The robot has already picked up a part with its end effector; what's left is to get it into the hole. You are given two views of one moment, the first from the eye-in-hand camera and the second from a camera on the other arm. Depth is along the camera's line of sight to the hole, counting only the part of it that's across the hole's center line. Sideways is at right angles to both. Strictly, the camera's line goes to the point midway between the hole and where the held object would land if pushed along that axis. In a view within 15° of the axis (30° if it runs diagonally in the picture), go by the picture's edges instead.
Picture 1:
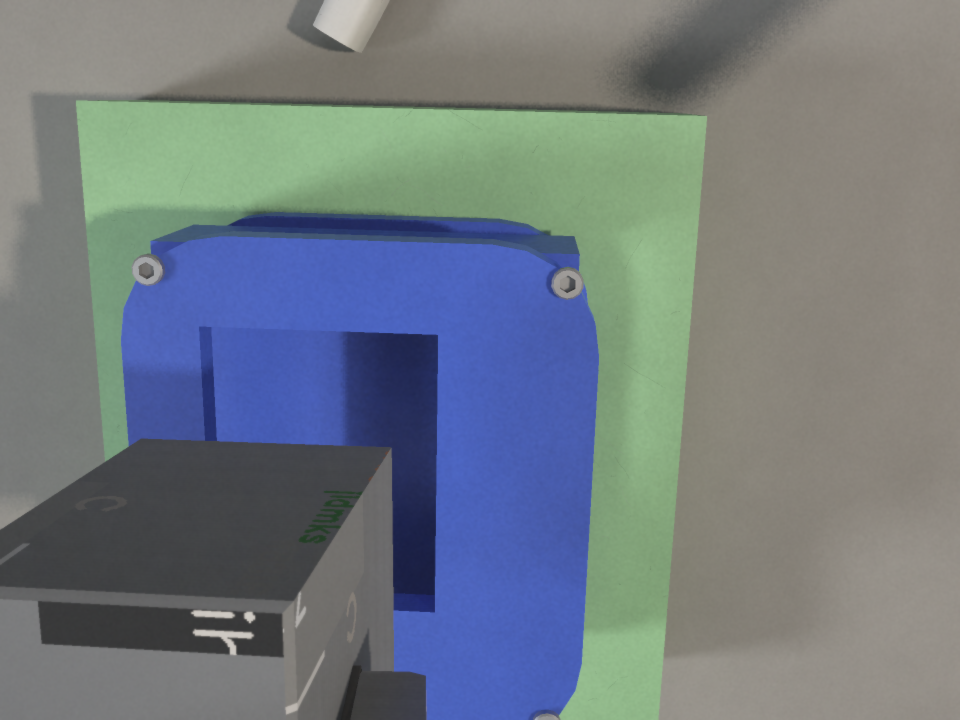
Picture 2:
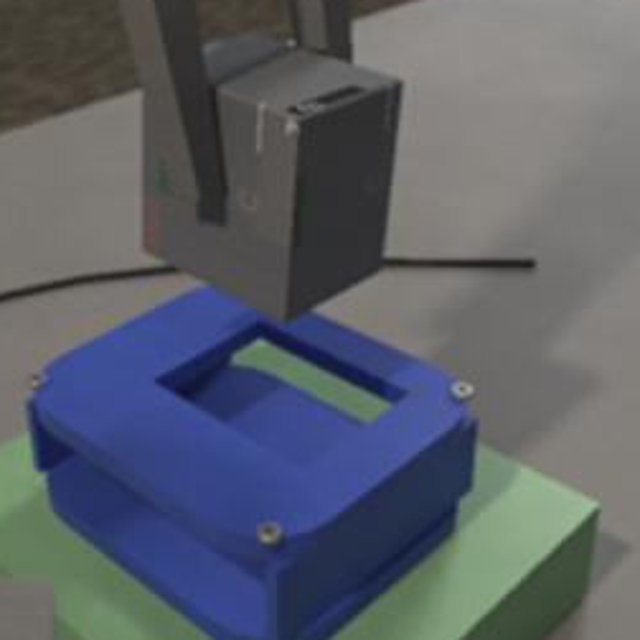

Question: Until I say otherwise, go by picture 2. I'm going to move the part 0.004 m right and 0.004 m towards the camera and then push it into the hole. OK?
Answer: No. Tilt the part's tail end 4° left, pivoting on its leading end. Then make that move, and guide it straight in.
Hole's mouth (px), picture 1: (320, 474)
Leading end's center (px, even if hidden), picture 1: (272, 597)
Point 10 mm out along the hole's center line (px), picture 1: (307, 498)
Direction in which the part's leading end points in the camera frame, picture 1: [0.10, -0.20, 0.97]
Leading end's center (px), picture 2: (260, 263)
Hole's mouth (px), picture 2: (278, 386)
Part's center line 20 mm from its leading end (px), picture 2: (264, 183)
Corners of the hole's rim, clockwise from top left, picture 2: (151, 380), (259, 320), (411, 392), (302, 469)
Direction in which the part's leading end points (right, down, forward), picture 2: [-0.02, 0.89, 0.45]
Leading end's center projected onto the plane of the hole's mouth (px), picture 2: (263, 378)
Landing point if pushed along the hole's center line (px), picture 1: (321, 503)
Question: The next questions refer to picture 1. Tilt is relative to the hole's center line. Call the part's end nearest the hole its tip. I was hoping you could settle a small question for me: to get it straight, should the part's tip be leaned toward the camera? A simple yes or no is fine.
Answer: Yes
